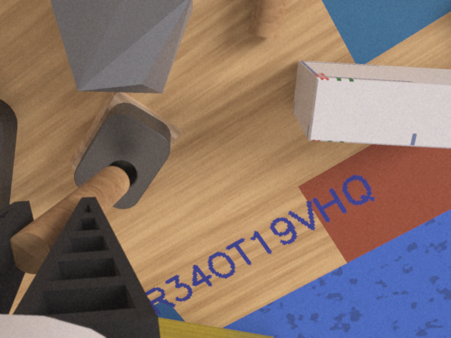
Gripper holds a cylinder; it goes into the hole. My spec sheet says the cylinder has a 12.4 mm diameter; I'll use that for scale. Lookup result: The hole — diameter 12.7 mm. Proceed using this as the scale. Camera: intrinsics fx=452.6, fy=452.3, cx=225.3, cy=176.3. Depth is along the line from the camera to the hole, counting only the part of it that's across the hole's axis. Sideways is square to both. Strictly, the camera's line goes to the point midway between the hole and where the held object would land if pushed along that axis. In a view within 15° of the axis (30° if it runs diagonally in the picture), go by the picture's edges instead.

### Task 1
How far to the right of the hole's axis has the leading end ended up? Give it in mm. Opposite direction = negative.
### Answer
-2.1

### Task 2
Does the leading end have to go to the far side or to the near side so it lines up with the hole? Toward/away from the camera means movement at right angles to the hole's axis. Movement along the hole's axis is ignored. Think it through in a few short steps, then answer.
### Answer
Leading end at (113, 181), hole at (121, 175)
Gap along the axis ≈ 17.7 mm
Pushed straight in, it lands at (119, 162)
Its miss has a component of 11.3 px to the near side
Scale that way ≈ 2.17 px/mm
Offset = 11.3 / 2.17 = 5.2 mm
Final answer: Far side

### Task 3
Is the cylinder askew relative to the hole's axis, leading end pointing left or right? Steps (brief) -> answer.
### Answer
Leading end at (113, 181)
50 mm back along its center line: (42, 242)
If it were straight, that would be at (89, 260)
The difference has a component of 50.7 px left
At about 3.75 px/mm, that's 50.7 / 3.75 = 13.5 mm
Its back end leans asin(13.5 / 50) = 16° that way, so its leading end points right
Final answer: Right

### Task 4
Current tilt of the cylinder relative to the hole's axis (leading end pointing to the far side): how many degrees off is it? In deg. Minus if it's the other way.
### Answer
1

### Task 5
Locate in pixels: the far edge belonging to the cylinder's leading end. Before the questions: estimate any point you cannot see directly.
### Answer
(109, 195)

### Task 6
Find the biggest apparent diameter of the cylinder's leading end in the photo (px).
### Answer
33 px

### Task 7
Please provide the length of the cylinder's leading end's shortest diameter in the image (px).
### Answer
29 px

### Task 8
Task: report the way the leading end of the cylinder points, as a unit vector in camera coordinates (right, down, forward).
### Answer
[0.16, -0.33, 0.93]
